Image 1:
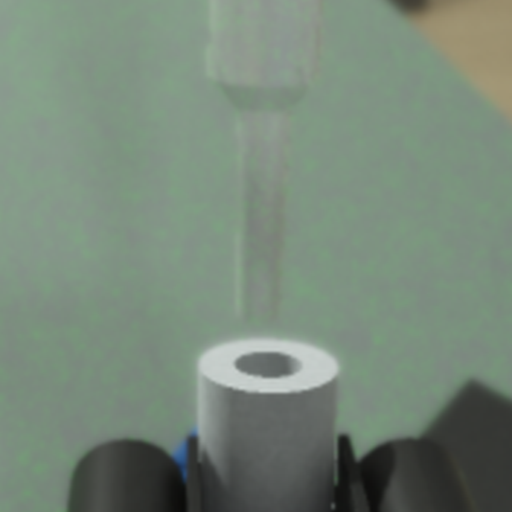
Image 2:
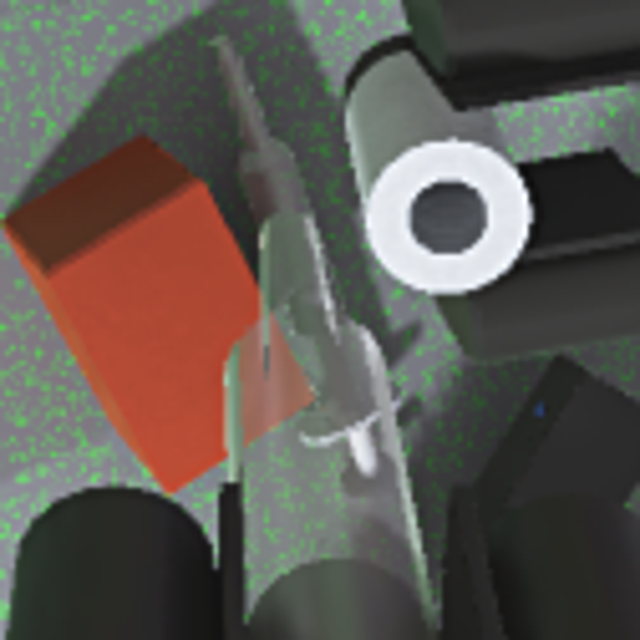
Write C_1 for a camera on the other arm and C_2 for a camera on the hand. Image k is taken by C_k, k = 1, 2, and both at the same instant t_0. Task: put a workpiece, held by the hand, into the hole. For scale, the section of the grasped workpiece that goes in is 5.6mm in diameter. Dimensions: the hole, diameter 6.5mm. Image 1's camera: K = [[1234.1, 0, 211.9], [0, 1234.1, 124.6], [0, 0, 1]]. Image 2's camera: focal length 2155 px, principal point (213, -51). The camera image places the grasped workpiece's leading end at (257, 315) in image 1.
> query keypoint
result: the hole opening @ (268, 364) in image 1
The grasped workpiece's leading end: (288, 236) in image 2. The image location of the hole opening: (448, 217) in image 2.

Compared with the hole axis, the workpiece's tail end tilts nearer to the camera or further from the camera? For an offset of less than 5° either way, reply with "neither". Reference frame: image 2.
neither
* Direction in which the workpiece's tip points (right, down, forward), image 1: [-0.02, 0.98, 0.19]
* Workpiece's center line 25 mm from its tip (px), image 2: (305, 381)
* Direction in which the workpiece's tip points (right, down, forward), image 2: [-0.01, -0.27, 0.96]
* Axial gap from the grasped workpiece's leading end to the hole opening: 0.2 mm
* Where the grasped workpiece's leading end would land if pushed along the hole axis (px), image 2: (288, 236)
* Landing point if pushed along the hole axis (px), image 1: (257, 317)
